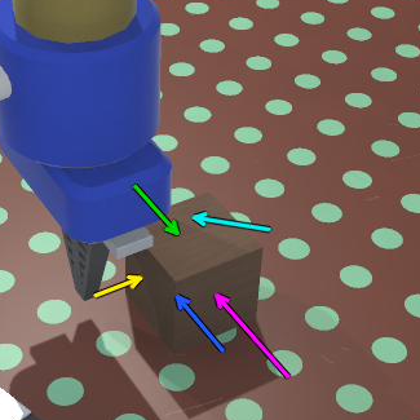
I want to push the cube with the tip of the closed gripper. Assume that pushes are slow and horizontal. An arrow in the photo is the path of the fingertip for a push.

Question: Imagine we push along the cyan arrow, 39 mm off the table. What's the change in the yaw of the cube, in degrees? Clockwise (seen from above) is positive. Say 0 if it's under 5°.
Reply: -25
